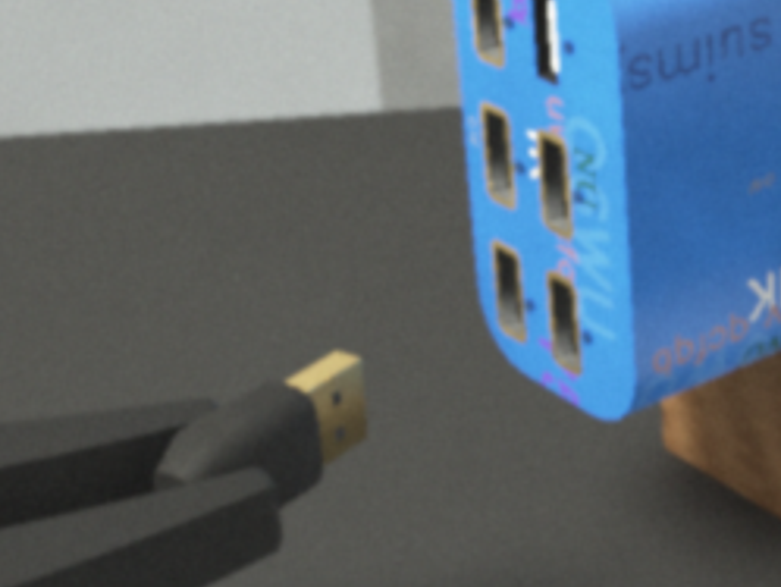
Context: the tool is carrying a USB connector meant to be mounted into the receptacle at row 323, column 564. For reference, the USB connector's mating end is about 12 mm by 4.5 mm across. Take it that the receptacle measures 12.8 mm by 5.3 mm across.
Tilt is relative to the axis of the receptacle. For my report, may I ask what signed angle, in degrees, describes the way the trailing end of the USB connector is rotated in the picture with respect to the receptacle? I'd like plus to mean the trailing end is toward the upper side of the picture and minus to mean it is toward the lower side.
-8°
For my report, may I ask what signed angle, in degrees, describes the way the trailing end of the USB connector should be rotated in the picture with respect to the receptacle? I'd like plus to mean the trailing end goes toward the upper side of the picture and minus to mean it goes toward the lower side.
+8°
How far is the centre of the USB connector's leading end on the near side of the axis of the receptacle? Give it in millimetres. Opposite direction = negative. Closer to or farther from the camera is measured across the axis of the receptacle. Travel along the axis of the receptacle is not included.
-10.0
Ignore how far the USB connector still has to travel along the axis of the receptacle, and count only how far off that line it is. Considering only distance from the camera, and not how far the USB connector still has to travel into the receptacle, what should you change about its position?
Move it closer to the camera
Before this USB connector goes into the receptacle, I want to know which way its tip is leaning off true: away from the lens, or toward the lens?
Away from the lens
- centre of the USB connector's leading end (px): (352,394)
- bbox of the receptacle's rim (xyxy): [550, 275, 578, 371]
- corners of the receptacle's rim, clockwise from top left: (550,275), (572,287), (578,371), (556,357)
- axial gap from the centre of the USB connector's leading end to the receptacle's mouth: 28.5 mm
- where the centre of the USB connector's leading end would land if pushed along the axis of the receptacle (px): (527,327)
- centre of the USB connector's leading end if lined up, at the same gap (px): (386,392)
